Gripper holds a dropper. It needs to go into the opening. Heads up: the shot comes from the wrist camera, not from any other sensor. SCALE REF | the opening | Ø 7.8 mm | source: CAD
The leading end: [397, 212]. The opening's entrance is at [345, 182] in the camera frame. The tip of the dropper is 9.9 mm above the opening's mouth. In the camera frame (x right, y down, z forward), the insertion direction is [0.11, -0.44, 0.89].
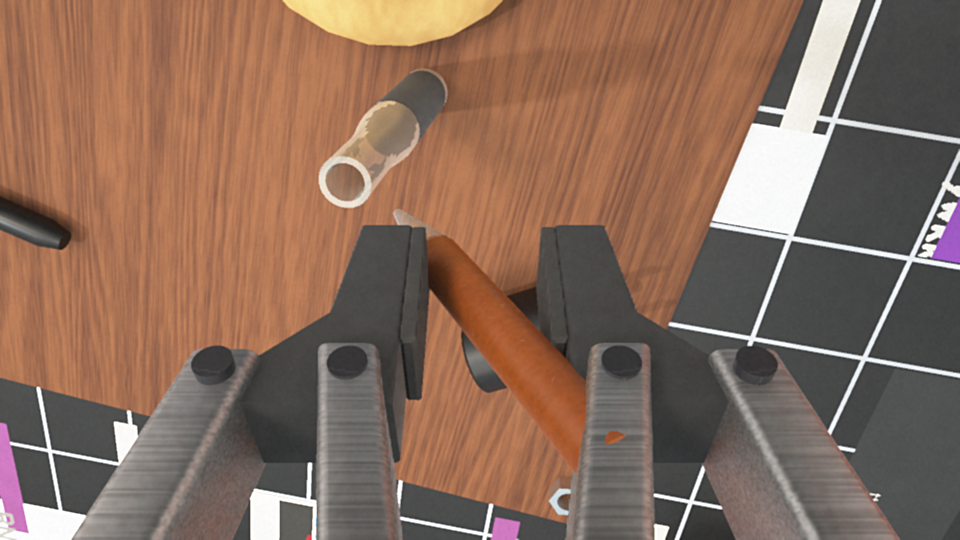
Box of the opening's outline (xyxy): [325, 163, 364, 201]
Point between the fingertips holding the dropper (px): [483, 257]
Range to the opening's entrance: 13.7 cm
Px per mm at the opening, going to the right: 5.1
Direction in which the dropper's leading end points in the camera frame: [-0.43, -0.46, 0.78]
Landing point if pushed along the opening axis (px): [408, 193]
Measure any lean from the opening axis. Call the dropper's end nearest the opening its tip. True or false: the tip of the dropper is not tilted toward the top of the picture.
False
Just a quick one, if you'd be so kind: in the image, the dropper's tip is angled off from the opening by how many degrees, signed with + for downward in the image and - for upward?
-4°
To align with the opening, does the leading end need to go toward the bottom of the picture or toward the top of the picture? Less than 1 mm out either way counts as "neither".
Up
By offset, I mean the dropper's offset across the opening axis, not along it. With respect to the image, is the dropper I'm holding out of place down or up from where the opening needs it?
down
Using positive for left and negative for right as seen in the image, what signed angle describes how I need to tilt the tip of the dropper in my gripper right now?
-32°
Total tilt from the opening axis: 32°
